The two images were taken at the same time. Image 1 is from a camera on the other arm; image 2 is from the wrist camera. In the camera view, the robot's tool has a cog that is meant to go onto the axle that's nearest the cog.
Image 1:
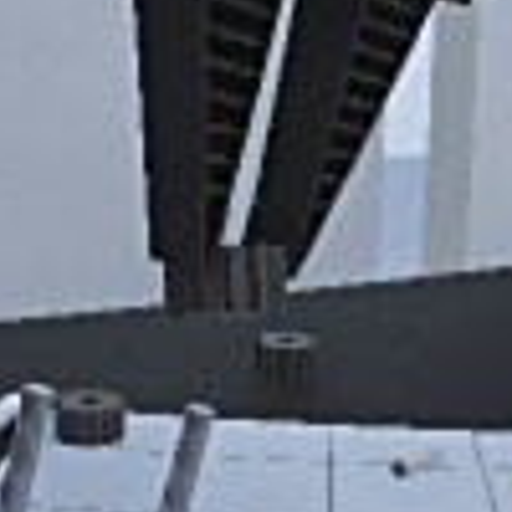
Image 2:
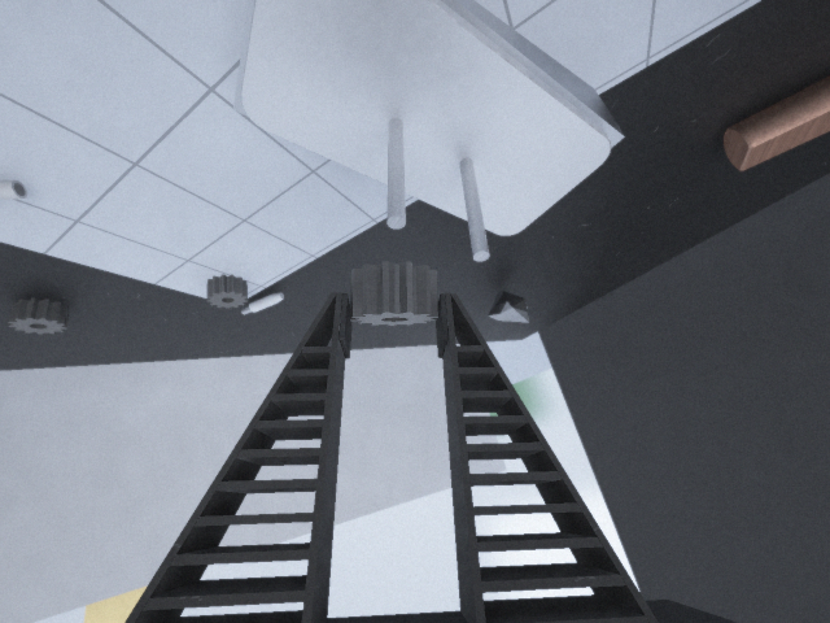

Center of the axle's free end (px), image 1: [200, 409]
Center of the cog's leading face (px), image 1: [226, 314]
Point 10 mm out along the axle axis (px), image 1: [211, 366]
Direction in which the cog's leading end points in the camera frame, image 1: [0.04, 0.99, -0.12]
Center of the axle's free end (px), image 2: [396, 222]
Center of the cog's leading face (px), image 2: [394, 274]
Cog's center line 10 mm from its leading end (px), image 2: [394, 305]
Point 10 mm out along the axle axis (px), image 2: [396, 244]
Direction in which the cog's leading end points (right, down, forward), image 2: [-0.02, -0.99, 0.17]
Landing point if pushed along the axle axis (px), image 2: [394, 222]
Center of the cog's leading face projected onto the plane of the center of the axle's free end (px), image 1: [202, 408]
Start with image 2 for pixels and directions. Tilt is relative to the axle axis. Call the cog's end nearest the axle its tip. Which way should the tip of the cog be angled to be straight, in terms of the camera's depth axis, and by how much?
Away from the camera, 20°
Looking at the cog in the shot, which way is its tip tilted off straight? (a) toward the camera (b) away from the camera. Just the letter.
a
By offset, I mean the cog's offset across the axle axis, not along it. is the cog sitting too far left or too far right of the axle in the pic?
too far left
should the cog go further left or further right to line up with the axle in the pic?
further right
